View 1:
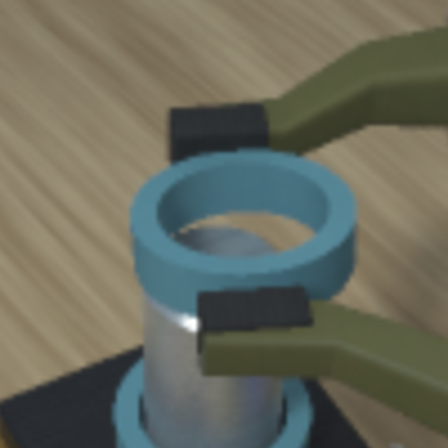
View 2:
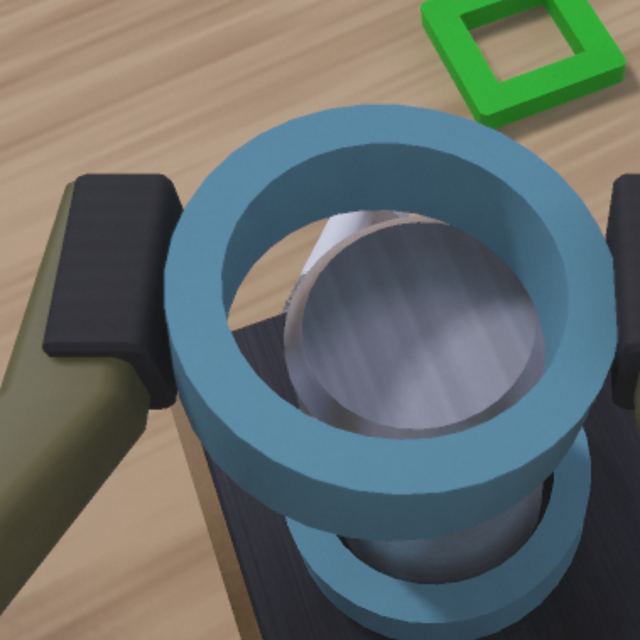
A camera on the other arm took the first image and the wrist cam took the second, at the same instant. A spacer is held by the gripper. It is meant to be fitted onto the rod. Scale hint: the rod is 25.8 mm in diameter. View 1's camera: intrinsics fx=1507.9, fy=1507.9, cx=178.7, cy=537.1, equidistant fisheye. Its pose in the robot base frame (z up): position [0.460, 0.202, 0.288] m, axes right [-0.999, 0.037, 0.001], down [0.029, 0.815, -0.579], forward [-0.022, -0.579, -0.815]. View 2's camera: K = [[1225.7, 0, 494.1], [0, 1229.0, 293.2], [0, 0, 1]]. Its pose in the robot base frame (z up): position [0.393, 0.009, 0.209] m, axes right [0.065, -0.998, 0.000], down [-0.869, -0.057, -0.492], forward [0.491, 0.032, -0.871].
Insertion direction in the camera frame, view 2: [0.00, 0.49, 0.87]

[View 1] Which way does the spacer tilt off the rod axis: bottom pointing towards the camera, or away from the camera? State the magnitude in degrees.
Towards, 9 degrees

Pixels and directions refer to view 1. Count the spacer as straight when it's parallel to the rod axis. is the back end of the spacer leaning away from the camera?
yes
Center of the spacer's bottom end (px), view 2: (388, 341)
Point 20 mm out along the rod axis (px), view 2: (405, 200)
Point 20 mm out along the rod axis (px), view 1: (219, 179)
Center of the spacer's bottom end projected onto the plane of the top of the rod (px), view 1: (244, 276)

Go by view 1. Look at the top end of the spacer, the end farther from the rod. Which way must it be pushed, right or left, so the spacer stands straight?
Right

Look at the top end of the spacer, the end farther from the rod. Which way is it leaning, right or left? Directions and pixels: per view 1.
Left
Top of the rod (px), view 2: (419, 320)
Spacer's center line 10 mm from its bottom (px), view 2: (398, 281)
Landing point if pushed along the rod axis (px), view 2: (391, 362)
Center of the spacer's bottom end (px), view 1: (244, 258)
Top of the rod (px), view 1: (216, 268)

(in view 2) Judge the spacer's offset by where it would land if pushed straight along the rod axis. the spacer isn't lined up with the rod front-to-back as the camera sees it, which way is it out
forward, toward the camera

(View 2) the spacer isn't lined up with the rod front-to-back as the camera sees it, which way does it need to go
back, away from the camera

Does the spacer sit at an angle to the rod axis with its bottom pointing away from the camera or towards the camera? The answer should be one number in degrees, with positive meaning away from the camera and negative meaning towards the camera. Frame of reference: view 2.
-1
